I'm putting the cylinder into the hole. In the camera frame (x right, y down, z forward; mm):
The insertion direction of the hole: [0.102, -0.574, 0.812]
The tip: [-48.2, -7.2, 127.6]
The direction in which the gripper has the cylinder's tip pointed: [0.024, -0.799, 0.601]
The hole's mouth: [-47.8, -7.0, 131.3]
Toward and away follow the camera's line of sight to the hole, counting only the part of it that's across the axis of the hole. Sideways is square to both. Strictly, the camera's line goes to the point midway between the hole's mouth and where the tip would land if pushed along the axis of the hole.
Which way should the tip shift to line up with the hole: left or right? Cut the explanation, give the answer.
right
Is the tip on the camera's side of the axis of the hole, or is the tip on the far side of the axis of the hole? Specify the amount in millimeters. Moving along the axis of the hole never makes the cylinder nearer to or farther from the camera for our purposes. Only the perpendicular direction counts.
camera's side, 1.7 mm
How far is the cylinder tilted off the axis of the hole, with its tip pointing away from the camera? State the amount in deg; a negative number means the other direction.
-11.0
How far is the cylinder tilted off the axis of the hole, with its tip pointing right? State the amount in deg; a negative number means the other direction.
-14.7
